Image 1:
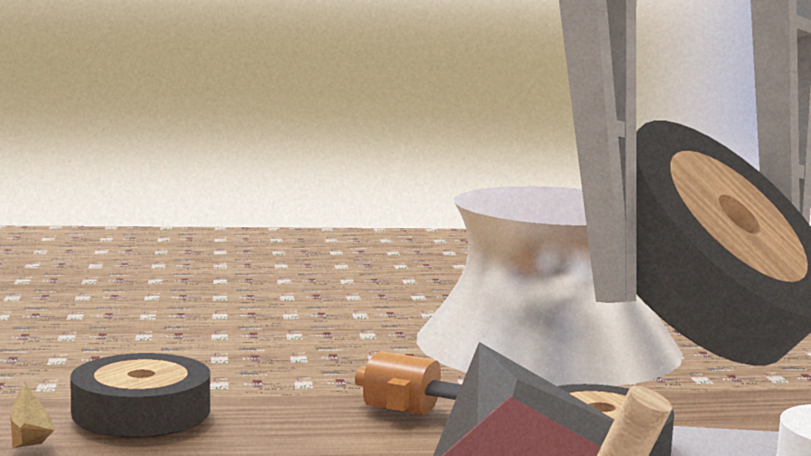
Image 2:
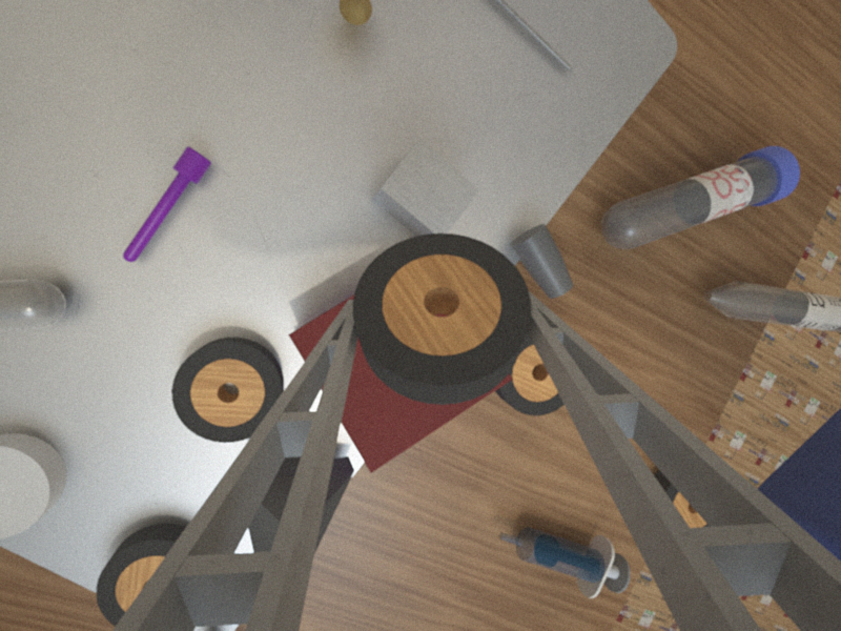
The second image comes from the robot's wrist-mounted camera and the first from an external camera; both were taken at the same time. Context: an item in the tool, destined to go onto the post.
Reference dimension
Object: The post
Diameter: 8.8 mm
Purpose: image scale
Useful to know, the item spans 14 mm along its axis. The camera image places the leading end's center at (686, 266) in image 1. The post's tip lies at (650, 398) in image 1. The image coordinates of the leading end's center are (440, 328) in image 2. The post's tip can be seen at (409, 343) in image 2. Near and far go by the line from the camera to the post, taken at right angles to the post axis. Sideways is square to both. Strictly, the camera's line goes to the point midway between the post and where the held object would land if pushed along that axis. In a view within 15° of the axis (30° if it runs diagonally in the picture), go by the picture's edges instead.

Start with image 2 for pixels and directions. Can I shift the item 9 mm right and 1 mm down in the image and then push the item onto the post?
No. That move goes the wrong way. Swing the item's rear end 3° right and 20° down in the image, pivoting on its leading end. Shift the item 9 mm left and 1 mm down in the image. Then slide it straight on.
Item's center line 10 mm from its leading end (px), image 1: (723, 229)
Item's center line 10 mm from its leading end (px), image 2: (441, 309)
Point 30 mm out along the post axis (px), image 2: (409, 330)
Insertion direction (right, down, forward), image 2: [-0.03, 0.18, 0.98]
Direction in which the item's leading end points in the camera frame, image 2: [0.02, 0.51, 0.86]
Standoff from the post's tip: 29 mm
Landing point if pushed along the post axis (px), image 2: (434, 341)
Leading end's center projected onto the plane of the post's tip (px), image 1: (621, 400)

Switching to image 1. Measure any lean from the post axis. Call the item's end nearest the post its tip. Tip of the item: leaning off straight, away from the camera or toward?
Away

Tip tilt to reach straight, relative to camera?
10° toward the camera.

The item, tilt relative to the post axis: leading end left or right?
Left
